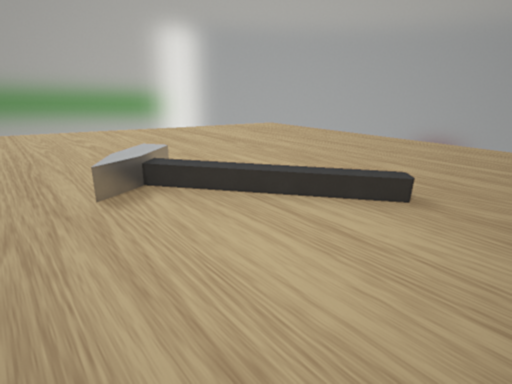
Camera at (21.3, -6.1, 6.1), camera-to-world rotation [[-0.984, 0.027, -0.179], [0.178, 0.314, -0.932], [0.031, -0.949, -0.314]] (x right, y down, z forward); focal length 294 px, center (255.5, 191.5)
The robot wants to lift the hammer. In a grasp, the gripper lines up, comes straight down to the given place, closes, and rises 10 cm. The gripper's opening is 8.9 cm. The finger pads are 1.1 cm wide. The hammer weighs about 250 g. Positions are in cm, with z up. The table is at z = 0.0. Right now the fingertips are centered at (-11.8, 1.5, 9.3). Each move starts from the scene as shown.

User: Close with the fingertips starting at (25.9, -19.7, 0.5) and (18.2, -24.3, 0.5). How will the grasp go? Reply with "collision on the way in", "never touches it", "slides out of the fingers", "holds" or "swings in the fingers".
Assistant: collision on the way in

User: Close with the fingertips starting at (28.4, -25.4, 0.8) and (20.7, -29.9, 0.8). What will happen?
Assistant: It's held firmly, and lifts cleanly.

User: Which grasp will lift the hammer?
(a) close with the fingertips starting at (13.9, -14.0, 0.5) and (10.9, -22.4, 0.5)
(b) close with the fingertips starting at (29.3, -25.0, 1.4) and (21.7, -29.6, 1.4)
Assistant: (b)

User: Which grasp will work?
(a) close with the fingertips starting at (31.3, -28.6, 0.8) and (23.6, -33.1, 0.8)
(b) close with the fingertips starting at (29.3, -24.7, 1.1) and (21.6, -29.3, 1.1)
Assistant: (b)

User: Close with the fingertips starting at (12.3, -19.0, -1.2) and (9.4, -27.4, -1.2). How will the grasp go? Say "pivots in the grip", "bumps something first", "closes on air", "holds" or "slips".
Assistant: bumps something first
